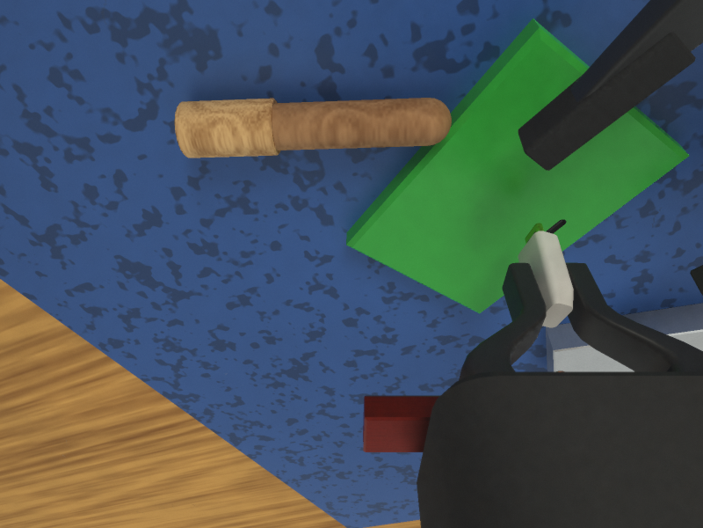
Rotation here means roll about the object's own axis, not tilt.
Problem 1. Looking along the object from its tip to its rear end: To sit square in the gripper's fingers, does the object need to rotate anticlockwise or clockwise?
Clockwise

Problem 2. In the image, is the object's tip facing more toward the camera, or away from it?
Away

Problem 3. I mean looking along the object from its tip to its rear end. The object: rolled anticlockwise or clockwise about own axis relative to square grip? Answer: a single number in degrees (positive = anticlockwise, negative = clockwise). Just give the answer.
15.5

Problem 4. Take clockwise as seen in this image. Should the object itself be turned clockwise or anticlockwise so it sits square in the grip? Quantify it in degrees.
Anticlockwise, 15.5 degrees
